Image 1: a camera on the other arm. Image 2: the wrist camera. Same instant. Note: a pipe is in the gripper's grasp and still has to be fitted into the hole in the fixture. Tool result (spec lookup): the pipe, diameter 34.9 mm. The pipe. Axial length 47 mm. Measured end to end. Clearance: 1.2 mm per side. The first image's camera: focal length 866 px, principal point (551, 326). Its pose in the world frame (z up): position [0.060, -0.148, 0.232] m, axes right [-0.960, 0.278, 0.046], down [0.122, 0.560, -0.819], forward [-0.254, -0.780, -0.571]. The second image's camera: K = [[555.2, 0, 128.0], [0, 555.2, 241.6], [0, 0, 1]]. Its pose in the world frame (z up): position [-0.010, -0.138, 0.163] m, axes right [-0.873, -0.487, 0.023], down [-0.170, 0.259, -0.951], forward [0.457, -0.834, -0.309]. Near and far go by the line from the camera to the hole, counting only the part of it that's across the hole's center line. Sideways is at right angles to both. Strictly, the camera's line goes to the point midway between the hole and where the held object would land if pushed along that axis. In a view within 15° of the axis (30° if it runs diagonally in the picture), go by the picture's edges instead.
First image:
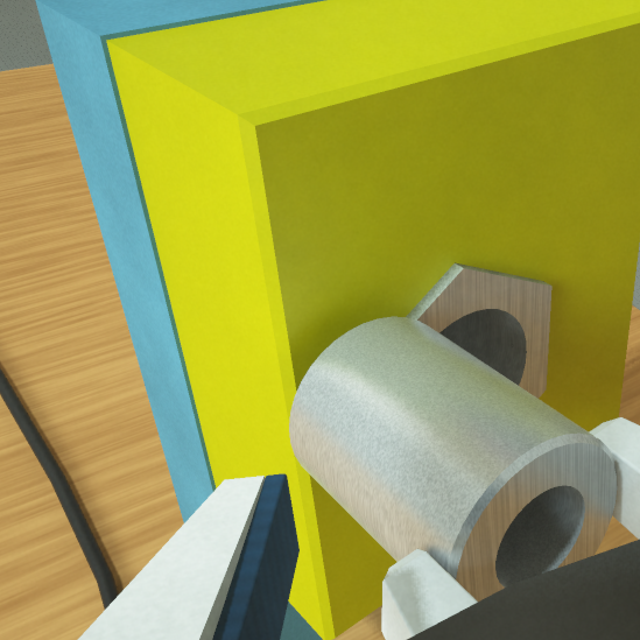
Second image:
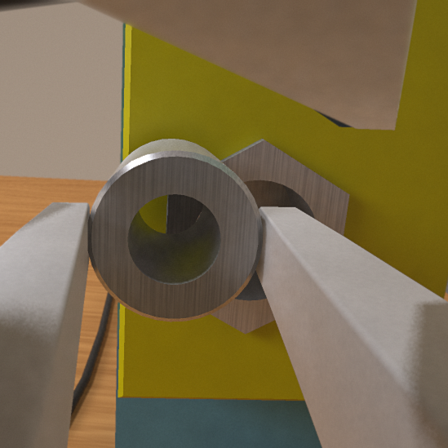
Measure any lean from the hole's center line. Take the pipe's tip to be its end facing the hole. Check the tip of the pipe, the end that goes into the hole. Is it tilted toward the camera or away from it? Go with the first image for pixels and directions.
Away from it
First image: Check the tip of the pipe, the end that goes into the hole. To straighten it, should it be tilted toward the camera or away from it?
Toward the camera
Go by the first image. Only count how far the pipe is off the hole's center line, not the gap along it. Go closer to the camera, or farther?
Farther.
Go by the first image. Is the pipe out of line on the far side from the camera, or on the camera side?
On the camera side, 25 mm.
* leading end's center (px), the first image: (375, 402)
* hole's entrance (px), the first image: (465, 386)
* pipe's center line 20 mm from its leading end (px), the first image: (437, 453)
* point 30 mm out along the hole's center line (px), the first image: (565, 457)
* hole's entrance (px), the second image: (254, 242)
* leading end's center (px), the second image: (170, 202)
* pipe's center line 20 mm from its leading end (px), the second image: (171, 215)
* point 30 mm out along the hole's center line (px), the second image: (281, 280)
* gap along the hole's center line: 4 mm
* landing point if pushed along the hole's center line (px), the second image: (169, 198)
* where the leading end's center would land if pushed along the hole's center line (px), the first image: (362, 392)
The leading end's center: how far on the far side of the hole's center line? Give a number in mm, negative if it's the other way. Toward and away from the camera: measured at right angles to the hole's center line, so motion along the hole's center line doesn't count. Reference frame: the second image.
-24
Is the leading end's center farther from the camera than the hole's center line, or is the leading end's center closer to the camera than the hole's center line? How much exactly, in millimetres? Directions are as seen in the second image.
24 mm closer
